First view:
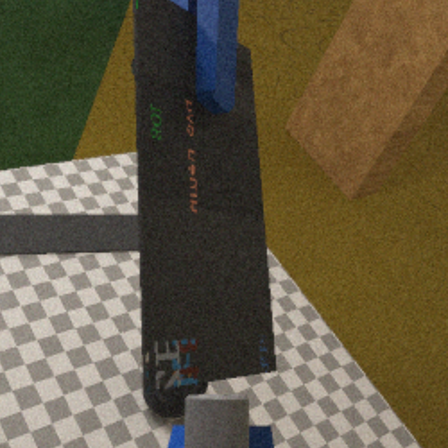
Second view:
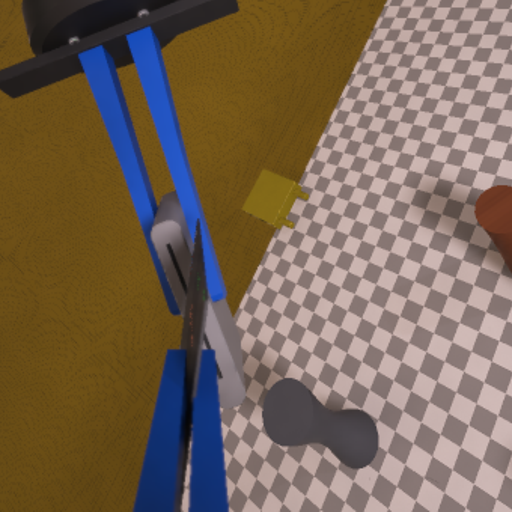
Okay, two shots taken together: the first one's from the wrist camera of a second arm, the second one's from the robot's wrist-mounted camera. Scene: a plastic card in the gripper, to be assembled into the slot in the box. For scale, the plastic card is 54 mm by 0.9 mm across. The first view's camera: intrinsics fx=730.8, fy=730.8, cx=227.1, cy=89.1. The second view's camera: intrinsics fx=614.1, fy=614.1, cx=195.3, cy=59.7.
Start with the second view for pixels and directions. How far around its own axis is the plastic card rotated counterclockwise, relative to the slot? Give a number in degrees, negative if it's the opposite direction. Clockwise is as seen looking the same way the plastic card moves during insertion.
-29

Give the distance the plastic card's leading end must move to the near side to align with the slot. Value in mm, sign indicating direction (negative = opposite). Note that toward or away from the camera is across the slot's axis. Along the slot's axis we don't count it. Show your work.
The second view: leading end at (188, 292), slot at (194, 311)
The first view: leading end at (219, 380), slot at (225, 394)
Let g be the gap along the axis, d the offset away from the second view's camera, and s the offset to the right in the second view
s ≈ -2.7 mm
In the second view it looks -6.5 mm out along the axis: 0.42 g + 0.91 d + 0.01 s = -6.5
In the first view it looks 2.9 mm out along the axis: 1.0 g = 2.9
Solving: g = 2.9 mm, d = -8.5 mm
=> -8.5

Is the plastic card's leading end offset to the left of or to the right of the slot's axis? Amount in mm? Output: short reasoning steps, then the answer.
Leading end at (188, 292), slot at (194, 311)
Gap along the axis ≈ 2.9 mm
Pushed straight in, it lands at (188, 288)
Its miss has a component of 7.3 px left
Scale that way ≈ 2.69 px/mm
Offset = 7.3 / 2.69 = 2.7 mm
=> 2.7 mm left

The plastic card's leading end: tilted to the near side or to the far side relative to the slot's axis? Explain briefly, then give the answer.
Leading end at (188, 292)
50 mm back along its center line: (189, 351)
If it were straight, that would be at (182, 365)
The difference has a component of 14.9 px to the near side
At about 3.41 px/mm, that's 14.9 / 3.41 = 4.4 mm
Its tail end leans asin(4.4 / 50) = 5° that way, so its leading end points to the far side
=> Far side

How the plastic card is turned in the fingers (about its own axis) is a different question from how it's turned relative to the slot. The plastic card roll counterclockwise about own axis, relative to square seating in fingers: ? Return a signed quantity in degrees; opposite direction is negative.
-8

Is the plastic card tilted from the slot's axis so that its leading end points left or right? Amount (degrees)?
2 degrees left

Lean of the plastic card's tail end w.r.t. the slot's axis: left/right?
Right
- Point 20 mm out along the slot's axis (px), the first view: (226, 303)
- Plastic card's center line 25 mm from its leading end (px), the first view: (212, 262)
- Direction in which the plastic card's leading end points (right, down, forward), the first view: [0.07, 0.94, -0.32]
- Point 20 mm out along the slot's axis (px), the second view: (193, 338)
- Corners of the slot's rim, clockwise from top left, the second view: (166, 246), (170, 244), (222, 376), (218, 377)
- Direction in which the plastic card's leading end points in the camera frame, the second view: [-0.02, 0.04, 1.00]
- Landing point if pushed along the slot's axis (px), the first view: (219, 394)
